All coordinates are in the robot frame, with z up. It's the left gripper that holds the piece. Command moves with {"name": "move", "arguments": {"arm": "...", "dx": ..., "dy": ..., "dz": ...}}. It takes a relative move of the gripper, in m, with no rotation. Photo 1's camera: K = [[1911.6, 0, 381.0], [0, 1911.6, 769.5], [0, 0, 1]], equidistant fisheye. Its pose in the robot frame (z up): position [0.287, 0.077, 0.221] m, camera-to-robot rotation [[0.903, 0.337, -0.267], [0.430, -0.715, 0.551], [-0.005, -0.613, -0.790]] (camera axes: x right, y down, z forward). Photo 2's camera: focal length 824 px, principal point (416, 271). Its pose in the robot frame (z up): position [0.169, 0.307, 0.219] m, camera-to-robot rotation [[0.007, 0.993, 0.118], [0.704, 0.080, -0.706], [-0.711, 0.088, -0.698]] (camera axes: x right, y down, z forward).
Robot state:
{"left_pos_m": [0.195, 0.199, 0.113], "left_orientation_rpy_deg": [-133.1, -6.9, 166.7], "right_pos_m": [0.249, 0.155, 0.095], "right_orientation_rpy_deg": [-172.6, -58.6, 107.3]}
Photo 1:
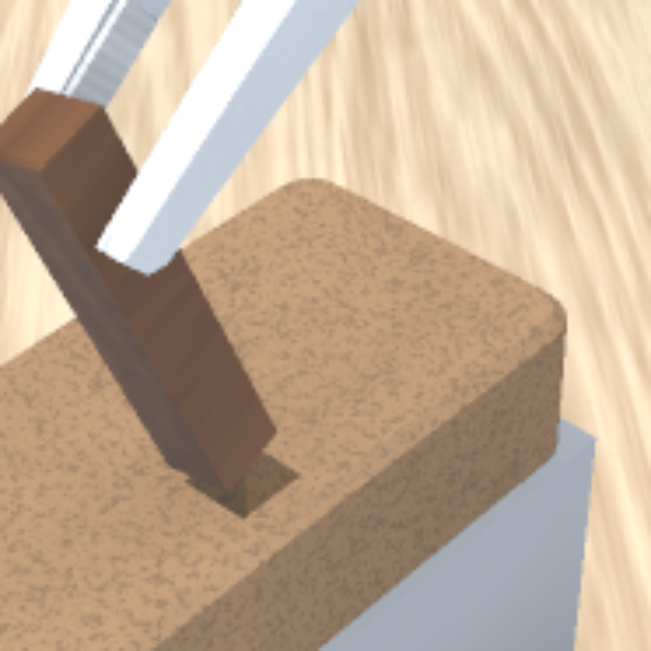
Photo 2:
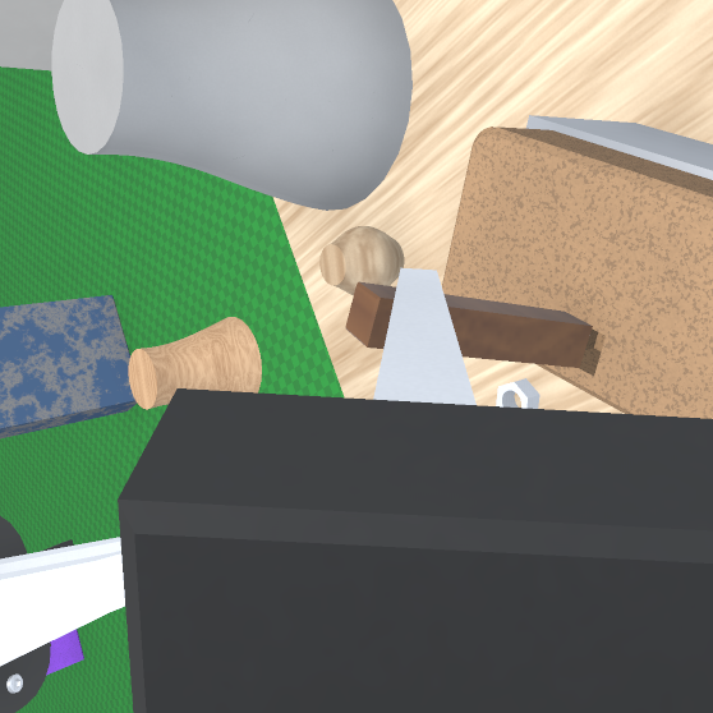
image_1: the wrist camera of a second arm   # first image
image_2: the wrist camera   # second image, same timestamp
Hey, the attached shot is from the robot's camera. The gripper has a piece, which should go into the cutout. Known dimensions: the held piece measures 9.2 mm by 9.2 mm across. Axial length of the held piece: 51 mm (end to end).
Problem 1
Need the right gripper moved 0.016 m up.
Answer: {"name": "move", "arguments": {"arm": "right", "dx": 0.000, "dy": 0.000, "dz": 0.016}}
